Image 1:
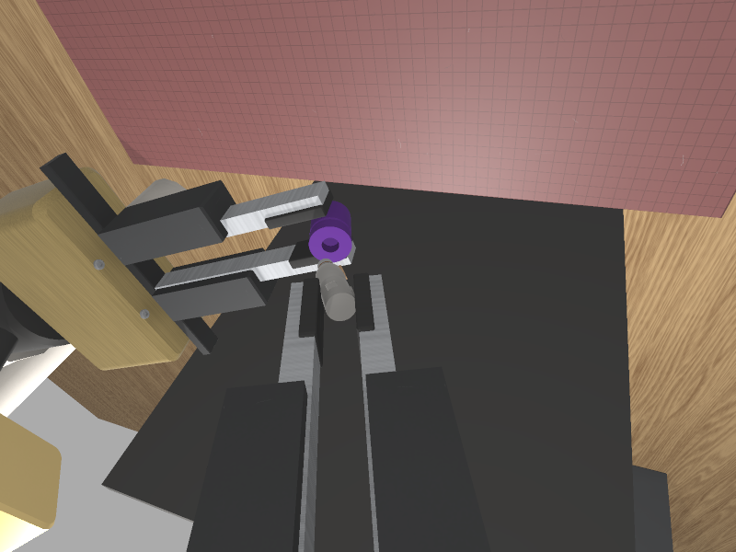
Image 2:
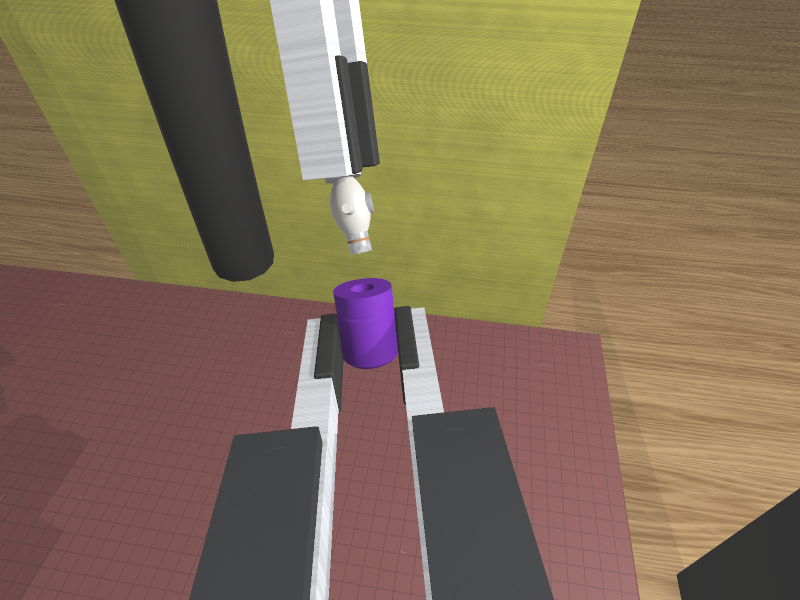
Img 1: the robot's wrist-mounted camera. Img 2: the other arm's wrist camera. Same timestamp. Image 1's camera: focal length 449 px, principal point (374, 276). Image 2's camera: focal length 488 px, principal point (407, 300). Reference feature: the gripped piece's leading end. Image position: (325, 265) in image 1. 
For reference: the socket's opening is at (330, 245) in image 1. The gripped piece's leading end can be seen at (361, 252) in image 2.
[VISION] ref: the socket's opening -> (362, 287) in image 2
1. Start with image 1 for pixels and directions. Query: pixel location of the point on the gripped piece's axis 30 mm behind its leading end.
(338, 299)
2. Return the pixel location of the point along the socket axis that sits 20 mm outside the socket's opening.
(329, 273)
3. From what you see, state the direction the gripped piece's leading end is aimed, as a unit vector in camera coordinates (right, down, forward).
[-0.25, -0.41, 0.88]
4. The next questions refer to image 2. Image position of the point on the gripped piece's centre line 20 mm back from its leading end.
(344, 184)
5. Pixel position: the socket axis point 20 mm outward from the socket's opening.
(354, 223)
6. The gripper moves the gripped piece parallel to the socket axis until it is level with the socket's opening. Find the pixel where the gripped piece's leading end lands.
(366, 290)
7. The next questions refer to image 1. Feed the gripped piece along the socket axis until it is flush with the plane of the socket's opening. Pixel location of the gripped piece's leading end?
(325, 249)
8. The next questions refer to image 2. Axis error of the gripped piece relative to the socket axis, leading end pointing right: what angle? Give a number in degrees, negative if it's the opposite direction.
7
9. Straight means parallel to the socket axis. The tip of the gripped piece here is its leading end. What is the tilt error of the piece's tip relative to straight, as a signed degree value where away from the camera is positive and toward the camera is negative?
-15°
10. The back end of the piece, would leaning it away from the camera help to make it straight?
No
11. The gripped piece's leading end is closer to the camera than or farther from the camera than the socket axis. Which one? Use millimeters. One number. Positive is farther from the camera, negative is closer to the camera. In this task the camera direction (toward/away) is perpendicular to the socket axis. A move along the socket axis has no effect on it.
-2.6
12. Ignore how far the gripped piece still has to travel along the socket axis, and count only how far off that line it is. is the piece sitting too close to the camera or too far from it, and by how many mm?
too close to the camera, 2.6 mm
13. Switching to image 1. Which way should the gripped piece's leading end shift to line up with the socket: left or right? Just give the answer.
Right
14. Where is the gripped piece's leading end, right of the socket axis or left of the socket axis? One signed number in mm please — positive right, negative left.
-1.8
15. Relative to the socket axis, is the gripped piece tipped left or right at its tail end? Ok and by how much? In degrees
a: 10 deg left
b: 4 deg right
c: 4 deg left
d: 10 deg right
d
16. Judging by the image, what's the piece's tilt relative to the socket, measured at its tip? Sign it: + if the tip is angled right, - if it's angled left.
-10°
